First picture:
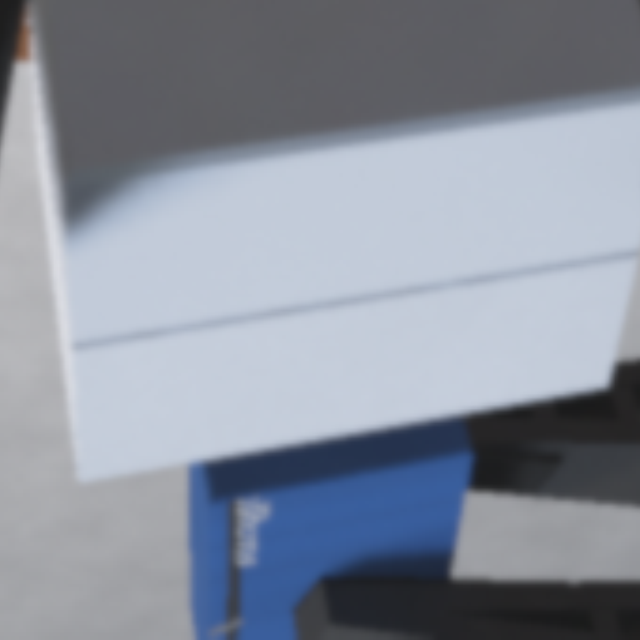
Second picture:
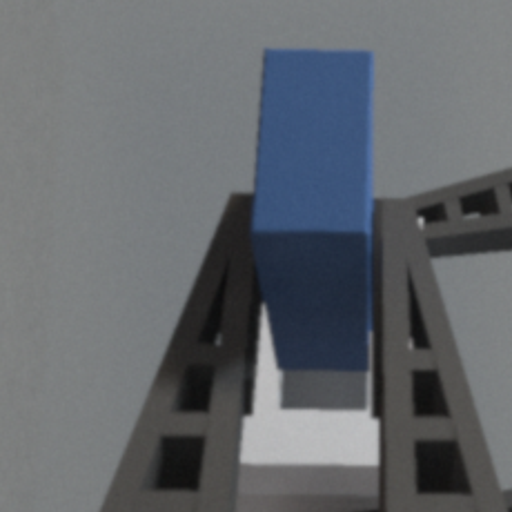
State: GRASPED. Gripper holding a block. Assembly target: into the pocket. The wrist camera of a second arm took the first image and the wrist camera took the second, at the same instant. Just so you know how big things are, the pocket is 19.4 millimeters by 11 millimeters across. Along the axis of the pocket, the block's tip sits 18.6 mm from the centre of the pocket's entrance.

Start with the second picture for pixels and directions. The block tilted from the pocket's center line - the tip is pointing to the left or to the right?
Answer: right
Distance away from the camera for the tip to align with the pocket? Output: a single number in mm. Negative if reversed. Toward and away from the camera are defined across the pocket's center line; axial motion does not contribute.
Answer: 2
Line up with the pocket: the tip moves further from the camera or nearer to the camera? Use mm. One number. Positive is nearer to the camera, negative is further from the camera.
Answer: -2
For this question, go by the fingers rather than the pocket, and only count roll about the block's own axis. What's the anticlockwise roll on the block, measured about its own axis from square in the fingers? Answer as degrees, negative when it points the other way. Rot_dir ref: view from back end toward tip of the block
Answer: 0
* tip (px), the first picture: (329, 412)
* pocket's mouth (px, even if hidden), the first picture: (315, 265)
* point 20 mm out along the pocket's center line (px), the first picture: (303, 427)
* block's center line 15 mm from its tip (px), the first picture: (321, 510)
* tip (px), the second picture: (326, 292)
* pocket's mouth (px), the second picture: (325, 333)
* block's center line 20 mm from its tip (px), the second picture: (320, 220)
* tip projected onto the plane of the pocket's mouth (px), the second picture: (325, 347)
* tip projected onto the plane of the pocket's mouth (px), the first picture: (342, 261)
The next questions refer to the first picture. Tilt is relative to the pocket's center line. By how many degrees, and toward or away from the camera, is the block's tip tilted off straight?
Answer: 2 degrees, toward the camera.
